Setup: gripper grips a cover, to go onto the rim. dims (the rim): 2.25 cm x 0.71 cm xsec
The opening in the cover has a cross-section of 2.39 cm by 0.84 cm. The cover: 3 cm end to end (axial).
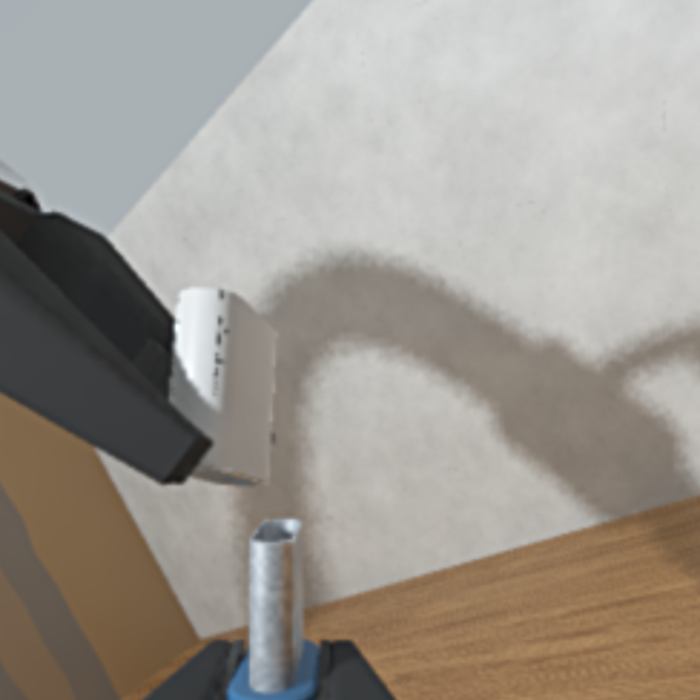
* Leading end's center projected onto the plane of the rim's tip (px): (220, 523)
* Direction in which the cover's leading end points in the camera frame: [-0.03, 0.98, -0.19]

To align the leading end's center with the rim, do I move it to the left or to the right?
Right

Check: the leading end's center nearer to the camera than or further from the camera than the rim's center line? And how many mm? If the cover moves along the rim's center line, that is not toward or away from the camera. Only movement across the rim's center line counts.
Can't tell exactly from this view: somewhere between 4.0 mm further and 16.0 mm further. A closer look or another angle would help.
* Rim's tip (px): (277, 530)

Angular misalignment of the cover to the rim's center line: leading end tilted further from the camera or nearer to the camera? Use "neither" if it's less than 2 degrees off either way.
Nearer

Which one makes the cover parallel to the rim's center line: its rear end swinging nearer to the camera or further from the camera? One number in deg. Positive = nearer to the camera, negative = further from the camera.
13
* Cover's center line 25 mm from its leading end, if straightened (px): (218, 335)
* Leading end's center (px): (219, 478)
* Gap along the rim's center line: 8.1 mm

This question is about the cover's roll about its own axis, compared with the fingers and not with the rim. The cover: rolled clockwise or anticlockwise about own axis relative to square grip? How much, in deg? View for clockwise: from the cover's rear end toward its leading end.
Clockwise, 3 degrees

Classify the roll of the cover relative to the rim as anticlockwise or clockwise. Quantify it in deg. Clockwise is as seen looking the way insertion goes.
Clockwise, 14 degrees

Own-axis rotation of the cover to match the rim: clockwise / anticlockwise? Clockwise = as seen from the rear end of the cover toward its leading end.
Anticlockwise
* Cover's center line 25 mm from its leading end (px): (228, 342)

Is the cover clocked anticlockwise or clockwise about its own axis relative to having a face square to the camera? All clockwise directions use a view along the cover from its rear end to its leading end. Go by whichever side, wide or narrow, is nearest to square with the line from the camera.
Clockwise
